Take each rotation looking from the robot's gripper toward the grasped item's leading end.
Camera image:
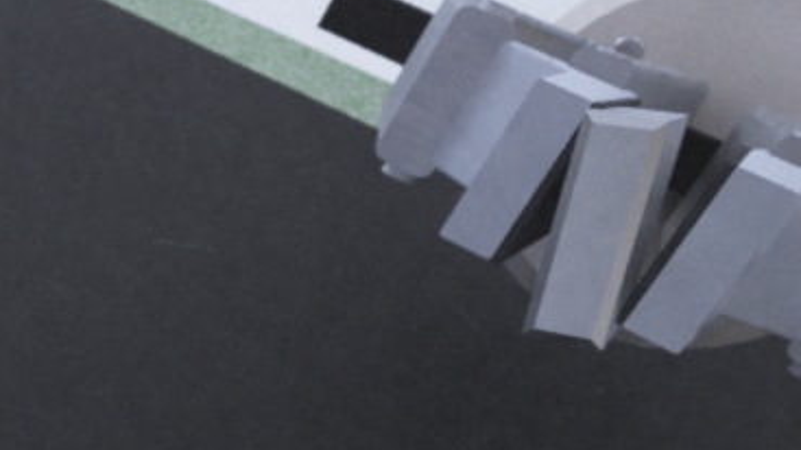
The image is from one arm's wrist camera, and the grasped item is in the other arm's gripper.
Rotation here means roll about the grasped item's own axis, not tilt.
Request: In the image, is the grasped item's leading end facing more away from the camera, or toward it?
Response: Toward
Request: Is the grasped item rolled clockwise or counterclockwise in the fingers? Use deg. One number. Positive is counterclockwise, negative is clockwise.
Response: -17
